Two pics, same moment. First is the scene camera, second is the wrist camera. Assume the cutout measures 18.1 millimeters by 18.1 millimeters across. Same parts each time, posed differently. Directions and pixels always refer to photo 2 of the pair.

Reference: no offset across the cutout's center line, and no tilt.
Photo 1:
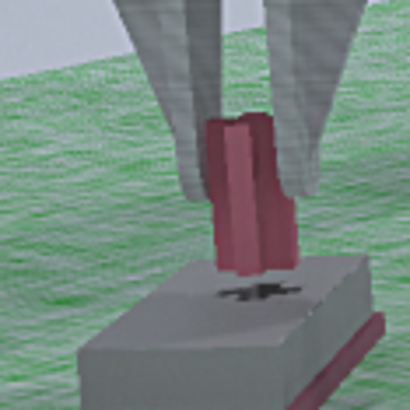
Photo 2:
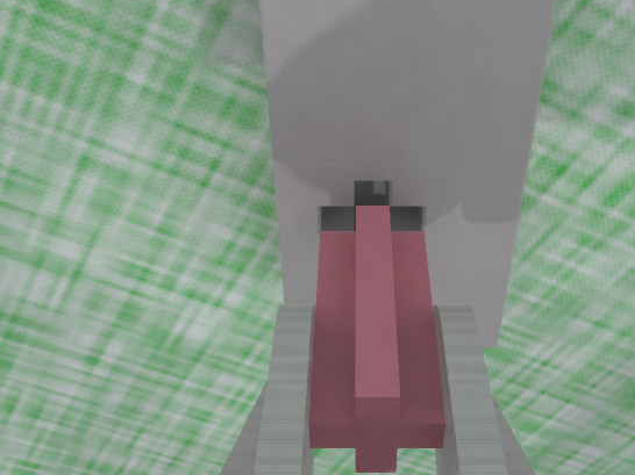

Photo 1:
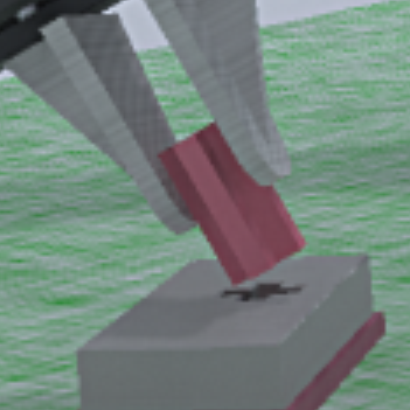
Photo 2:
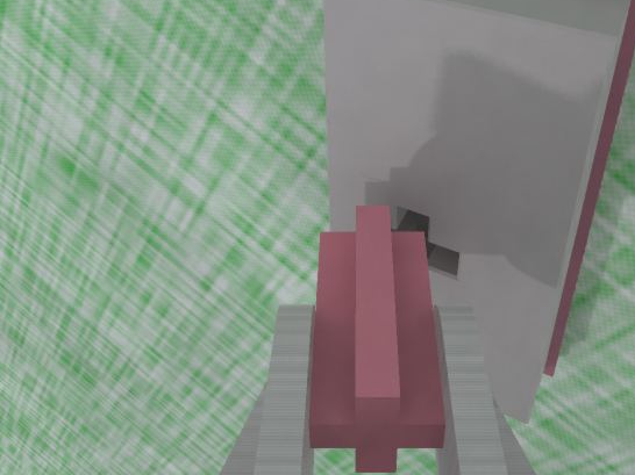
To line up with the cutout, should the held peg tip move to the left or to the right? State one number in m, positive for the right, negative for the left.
+0.0062
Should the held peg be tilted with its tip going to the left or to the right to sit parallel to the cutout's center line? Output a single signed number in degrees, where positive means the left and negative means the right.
-25
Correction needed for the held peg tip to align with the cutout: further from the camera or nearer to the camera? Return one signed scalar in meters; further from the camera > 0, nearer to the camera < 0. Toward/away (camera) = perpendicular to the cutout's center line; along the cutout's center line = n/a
+0.0043
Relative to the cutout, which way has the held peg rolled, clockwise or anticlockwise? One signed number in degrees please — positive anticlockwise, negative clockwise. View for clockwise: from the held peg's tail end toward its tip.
0
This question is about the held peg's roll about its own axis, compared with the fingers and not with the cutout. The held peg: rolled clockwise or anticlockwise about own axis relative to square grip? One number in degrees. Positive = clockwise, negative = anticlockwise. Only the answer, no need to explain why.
0
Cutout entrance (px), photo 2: (409, 249)

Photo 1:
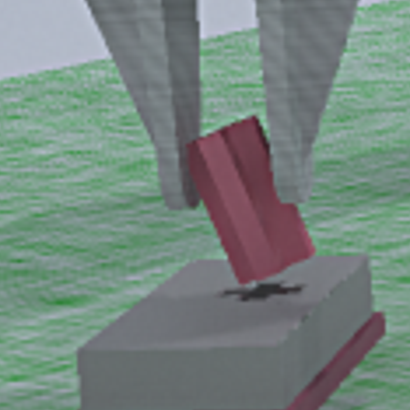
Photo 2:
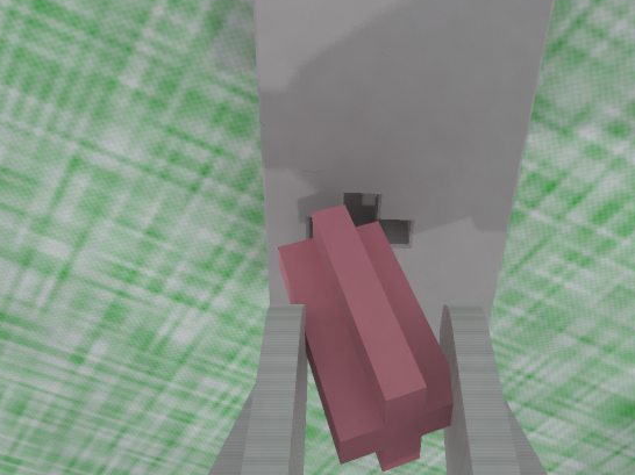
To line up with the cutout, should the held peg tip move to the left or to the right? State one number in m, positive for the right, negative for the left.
+0.0051
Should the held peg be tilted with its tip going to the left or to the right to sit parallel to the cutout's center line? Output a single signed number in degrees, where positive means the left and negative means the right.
-20
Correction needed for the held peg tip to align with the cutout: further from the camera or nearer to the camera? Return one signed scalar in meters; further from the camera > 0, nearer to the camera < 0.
+0.0022
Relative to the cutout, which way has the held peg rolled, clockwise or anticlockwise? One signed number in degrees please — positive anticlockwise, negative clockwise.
+2
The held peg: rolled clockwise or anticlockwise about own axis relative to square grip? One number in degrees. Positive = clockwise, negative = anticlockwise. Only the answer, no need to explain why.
0
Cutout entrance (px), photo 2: (359, 232)
